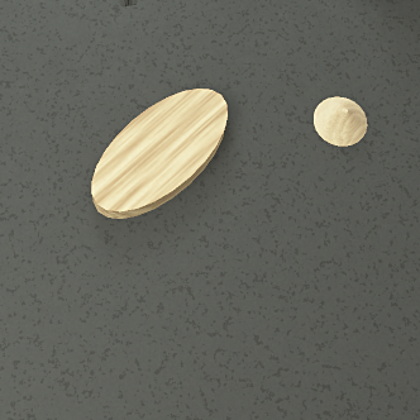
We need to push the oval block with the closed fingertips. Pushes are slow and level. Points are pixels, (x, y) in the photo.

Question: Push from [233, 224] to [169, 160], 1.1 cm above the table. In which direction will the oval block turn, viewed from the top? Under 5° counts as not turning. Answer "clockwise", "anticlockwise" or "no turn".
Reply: no turn
